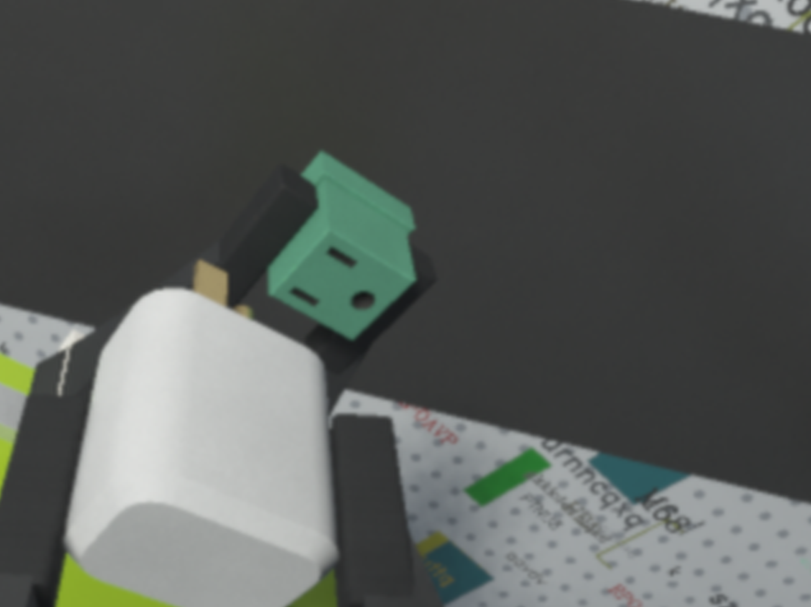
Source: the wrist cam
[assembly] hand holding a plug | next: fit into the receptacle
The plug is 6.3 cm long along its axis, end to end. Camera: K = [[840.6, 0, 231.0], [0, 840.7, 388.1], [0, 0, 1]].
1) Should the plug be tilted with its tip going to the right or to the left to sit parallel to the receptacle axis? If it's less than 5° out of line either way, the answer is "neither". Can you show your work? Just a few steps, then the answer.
Tip at (217, 300)
50 mm back along its center line: (204, 500)
If it were straight, that would be at (204, 500)
The difference has a component of 0.0 px to the right
At about 6.26 px/mm, that's 0.0 / 6.26 = 0.0 mm
Its tail end leans asin(0.0 / 50) = 0° that way
Answer: neither

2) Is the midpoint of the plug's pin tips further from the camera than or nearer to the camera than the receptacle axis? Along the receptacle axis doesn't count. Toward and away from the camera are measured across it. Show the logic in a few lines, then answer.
Tip at (217, 300), receptacle at (341, 288)
Gap along the axis ≈ 11.3 mm
Pushed straight in, it lands at (219, 266)
Its miss has a component of 25.3 px nearer to the camera
Scale that way ≈ 3.76 px/mm
Offset = 25.3 / 3.76 = 6.7 mm
Answer: nearer

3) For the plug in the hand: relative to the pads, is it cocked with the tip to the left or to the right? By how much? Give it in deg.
0°
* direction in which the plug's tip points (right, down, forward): [0.03, -0.71, 0.70]
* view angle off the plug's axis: 39°
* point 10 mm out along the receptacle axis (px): (344, 318)
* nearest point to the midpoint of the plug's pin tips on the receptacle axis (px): (345, 322)
